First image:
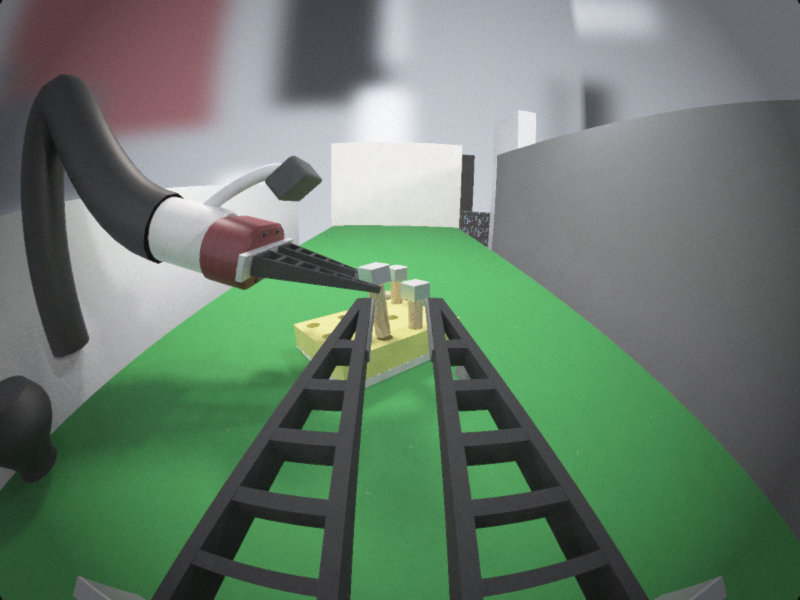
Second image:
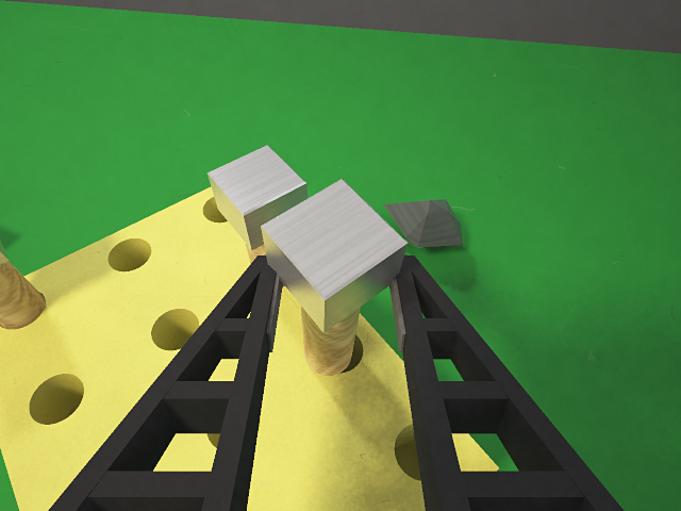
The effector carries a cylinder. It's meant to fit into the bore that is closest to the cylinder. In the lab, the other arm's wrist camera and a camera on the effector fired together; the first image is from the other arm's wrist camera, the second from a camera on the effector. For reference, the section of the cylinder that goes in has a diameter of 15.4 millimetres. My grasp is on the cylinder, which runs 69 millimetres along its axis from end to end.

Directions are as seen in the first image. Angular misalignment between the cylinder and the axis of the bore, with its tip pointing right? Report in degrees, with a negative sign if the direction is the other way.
5
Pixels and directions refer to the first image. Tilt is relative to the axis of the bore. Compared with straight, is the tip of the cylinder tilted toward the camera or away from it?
The tip is tilted 2° away from the camera.
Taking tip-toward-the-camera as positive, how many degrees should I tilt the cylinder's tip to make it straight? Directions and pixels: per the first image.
2 degrees
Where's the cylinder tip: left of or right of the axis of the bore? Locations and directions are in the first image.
left
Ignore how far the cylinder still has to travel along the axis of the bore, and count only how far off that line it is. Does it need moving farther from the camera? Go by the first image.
No.
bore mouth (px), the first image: (385, 337)
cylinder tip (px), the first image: (383, 335)
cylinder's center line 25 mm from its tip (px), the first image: (379, 311)
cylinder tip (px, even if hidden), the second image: (328, 353)
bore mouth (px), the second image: (338, 349)
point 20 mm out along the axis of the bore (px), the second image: (339, 320)
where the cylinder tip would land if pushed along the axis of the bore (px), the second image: (328, 354)
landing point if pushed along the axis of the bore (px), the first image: (383, 336)
